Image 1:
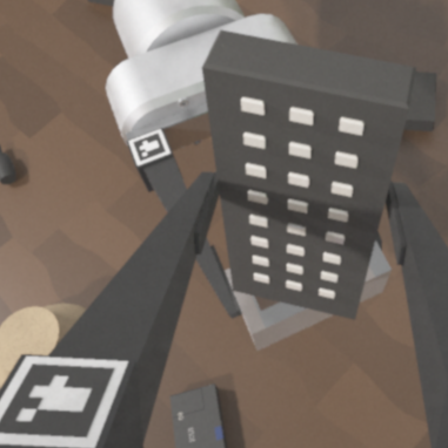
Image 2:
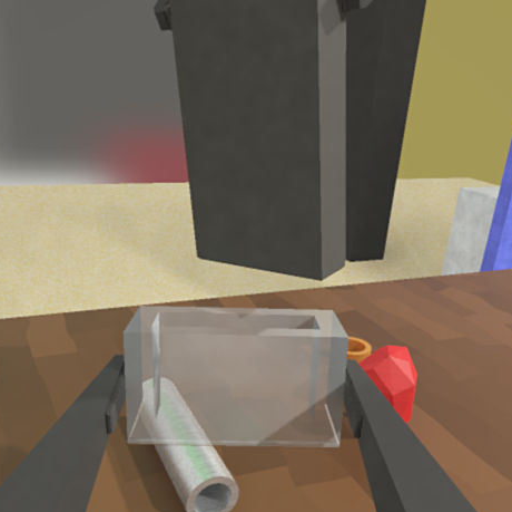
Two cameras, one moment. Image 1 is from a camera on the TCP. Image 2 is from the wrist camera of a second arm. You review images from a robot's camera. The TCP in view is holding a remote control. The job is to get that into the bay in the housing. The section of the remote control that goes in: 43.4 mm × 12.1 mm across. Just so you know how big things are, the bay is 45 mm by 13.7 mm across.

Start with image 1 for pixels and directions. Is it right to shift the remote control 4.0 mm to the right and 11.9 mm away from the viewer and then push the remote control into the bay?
No. Swing the remote control's back end 2° to the left and 9° toward the viewer, pivoting on its tip. Turn it 38° anticlockwise, as seen from its back end. Then make that move, and slide it straight in.

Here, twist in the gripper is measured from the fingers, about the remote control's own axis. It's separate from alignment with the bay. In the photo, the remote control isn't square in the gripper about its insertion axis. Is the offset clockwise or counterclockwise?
Clockwise
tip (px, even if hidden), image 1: (297, 290)
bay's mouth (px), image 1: (308, 269)
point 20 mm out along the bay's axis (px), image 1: (308, 252)
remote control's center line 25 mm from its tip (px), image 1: (299, 257)
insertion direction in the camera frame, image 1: [-0.01, 0.47, 0.88]
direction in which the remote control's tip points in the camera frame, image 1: [-0.04, 0.60, 0.80]
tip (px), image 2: (267, 263)
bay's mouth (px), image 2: (236, 320)
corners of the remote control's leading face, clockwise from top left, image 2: (200, 259), (223, 249), (341, 268), (321, 281)
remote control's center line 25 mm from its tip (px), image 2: (262, 174)
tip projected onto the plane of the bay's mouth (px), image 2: (265, 312)
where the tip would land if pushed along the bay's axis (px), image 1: (298, 301)

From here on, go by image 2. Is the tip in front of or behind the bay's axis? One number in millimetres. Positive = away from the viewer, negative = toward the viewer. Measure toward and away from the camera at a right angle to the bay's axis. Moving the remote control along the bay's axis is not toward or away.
9.4

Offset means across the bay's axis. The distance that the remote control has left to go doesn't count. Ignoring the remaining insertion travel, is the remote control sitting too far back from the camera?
Yes.
